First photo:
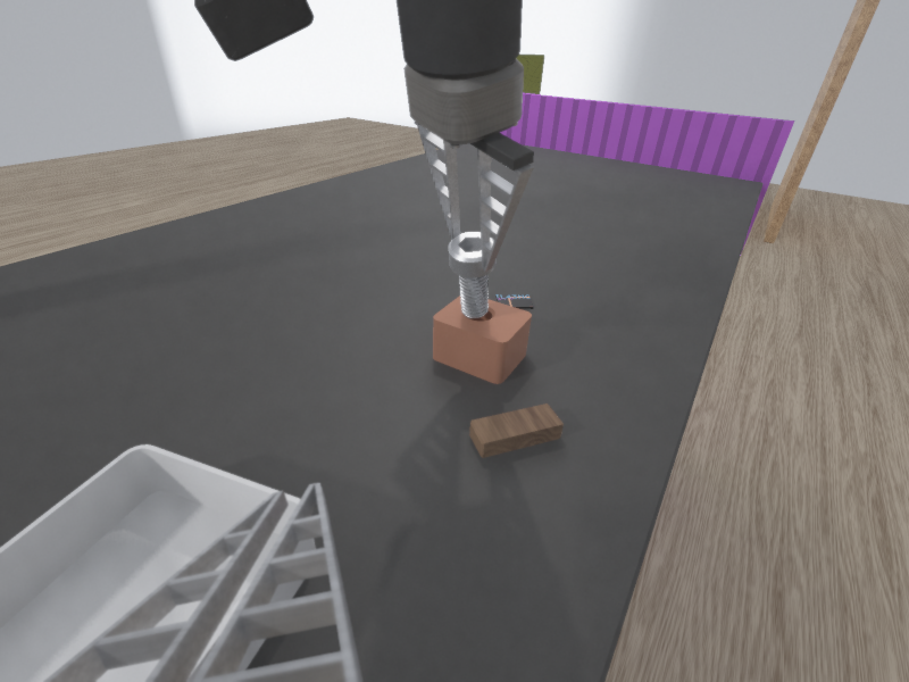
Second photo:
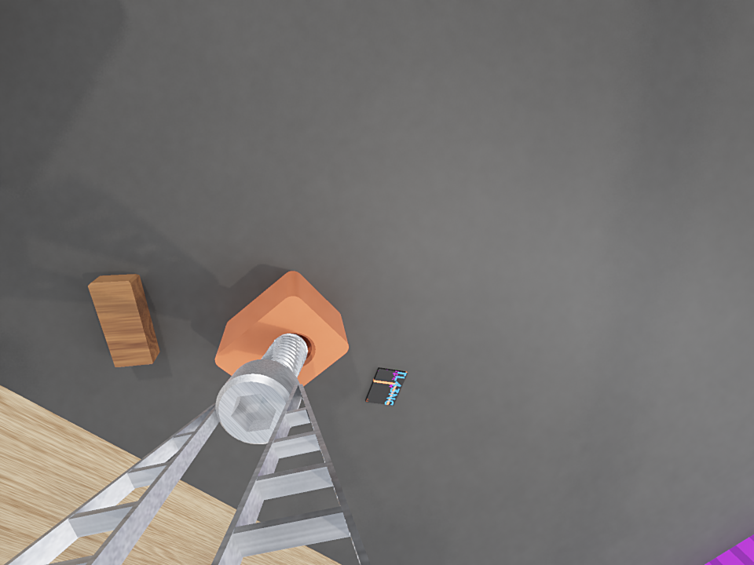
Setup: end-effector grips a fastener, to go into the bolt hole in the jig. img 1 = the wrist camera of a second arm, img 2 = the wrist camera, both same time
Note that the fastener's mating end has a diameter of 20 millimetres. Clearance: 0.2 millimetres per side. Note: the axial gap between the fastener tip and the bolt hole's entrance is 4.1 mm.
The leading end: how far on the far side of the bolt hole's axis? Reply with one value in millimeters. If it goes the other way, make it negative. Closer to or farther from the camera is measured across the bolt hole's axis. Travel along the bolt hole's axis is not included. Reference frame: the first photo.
-3

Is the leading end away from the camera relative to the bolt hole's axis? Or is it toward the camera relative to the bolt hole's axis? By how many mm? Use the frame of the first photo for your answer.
toward, 3 mm

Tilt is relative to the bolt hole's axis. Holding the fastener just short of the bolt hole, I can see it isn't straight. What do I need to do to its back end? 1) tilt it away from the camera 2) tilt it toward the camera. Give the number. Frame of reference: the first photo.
1

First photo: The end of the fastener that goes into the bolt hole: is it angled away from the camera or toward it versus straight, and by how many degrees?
Away from the camera, 16°
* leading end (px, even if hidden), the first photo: [474, 309]
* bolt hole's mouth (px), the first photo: [478, 312]
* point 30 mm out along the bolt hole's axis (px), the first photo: [481, 275]
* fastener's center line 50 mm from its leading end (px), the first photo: [472, 255]
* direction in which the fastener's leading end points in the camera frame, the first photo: [0.06, 0.66, 0.75]
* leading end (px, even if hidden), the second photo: [290, 349]
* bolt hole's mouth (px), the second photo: [293, 351]
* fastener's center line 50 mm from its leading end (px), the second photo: [260, 400]
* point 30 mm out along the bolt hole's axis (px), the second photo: [293, 386]
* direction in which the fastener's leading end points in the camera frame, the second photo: [0.00, -0.23, 0.97]
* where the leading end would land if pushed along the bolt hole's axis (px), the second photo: [290, 345]
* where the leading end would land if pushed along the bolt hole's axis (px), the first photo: [474, 314]
